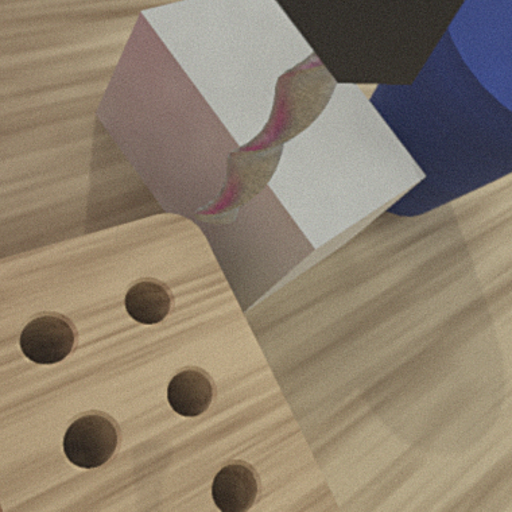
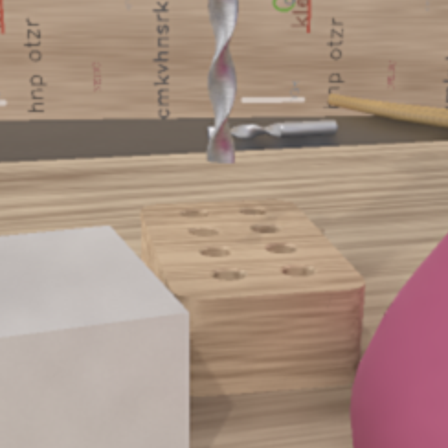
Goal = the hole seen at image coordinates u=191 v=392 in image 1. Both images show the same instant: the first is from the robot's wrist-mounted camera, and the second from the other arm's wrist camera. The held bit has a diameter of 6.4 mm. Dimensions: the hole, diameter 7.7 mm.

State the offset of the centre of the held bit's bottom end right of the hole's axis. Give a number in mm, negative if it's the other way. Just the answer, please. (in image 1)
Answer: -8.4
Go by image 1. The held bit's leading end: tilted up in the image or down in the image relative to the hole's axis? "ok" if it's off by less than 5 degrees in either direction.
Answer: ok
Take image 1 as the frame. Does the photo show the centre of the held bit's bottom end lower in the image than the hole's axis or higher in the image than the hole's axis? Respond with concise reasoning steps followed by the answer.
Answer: Leading end at [215, 215], hole at [191, 392]
Gap along the axis ≈ 27.3 mm
Pushed straight in, it lands at [157, 285]
Its miss has a component of 98.1 px up in the image
Scale that way ≈ 5.78 px/mm
Offset = 98.1 / 5.78 = 17.0 mm
Final answer: Higher
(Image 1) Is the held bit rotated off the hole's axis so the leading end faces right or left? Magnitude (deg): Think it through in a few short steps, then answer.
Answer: Leading end at [215, 215]
30 mm back along its center line: [304, 88]
If it were straight, that would be at [310, 99]
The difference has a component of 6.5 px left
At about 8.42 px/mm, that's 6.5 / 8.42 = 0.8 mm
Its tail end leans asin(0.8 / 30) = 2° that way, so its leading end points right
Final answer: 2 degrees right
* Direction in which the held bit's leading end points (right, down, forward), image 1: [-0.50, 0.51, 0.70]
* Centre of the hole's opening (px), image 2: [216, 251]
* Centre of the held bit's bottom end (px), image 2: [220, 161]
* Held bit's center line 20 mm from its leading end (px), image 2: [222, 70]
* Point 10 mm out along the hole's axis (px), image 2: [216, 212]
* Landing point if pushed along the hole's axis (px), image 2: [219, 277]
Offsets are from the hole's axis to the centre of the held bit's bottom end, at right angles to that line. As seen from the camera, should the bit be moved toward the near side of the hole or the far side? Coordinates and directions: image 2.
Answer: far
